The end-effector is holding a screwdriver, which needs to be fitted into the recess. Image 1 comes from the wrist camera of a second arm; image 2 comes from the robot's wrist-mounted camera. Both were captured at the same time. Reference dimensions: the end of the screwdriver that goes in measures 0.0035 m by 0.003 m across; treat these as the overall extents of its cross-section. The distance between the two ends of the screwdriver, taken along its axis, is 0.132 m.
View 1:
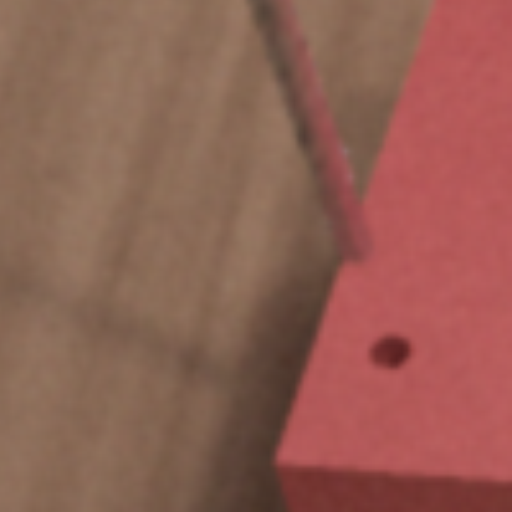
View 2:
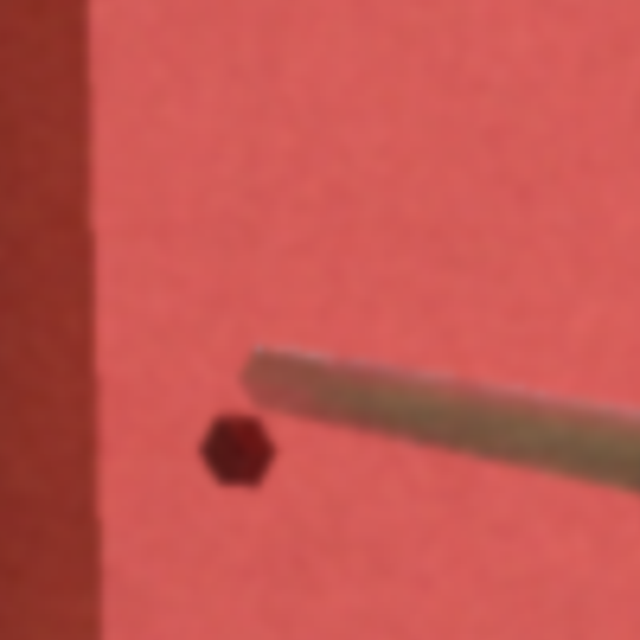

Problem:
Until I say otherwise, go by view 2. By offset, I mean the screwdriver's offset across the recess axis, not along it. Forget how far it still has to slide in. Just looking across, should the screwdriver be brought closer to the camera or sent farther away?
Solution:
farther away

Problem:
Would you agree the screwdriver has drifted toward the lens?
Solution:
Yes

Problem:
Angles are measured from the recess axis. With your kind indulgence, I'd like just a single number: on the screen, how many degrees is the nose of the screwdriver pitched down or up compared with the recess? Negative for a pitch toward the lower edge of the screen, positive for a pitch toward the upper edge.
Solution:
+8°

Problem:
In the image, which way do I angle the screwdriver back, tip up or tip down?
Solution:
Tip down

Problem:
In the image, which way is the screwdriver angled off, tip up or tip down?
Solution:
Tip up

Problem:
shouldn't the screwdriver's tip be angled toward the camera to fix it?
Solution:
yes

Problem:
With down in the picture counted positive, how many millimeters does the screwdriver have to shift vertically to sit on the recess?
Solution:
3.3 mm

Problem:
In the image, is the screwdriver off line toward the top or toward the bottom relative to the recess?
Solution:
Toward the top

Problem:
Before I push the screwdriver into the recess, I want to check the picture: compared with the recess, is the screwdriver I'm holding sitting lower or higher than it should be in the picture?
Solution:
higher
